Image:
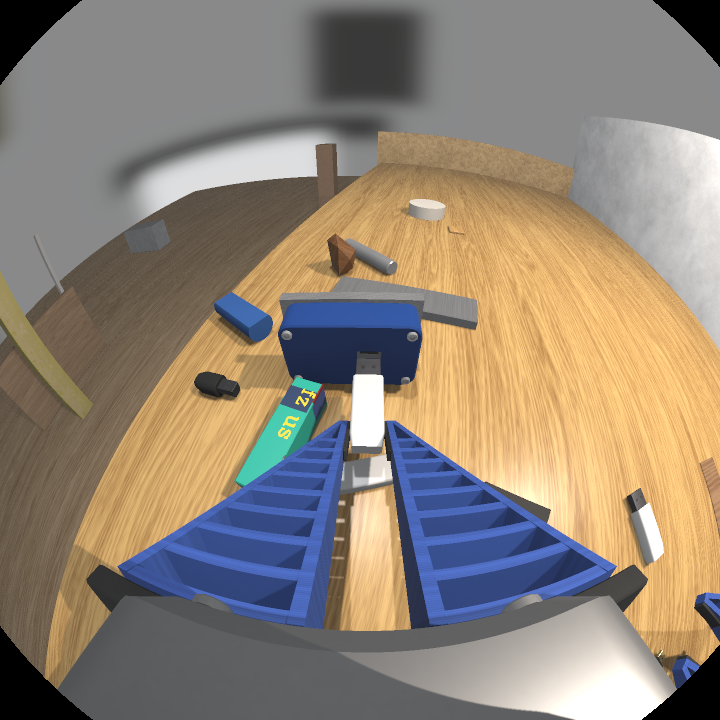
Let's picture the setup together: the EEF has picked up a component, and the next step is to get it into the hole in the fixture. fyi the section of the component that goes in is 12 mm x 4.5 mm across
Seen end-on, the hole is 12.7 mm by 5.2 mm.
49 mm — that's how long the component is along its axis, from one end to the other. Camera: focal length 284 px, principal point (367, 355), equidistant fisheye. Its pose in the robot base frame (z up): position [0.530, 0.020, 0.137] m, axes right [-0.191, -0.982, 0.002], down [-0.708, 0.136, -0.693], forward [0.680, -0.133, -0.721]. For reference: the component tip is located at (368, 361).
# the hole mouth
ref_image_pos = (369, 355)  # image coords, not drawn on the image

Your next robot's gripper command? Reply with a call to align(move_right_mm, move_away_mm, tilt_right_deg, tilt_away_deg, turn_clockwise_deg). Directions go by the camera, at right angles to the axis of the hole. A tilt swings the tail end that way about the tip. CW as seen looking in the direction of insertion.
align(0.2, -0.1, 0, 0, 0)

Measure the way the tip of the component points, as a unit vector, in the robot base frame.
[0.98, -0.21, 0.00]

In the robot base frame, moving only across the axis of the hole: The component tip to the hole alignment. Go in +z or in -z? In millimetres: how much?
0.1 mm +z

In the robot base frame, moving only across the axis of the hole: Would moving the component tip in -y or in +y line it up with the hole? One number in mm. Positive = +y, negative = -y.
-0.2

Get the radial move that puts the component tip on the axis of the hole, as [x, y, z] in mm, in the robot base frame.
[0.0, -0.2, 0.1]

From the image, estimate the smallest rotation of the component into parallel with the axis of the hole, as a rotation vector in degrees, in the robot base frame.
[0, 0, 0]
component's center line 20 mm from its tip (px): (367, 393)
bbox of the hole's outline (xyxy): [356, 351, 381, 358]
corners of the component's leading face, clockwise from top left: (356, 358), (380, 358), (380, 364), (356, 364)
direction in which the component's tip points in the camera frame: [0.02, -0.72, 0.69]

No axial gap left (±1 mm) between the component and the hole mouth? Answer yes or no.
no
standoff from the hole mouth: 4.3 mm
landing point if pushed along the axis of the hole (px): (368, 355)
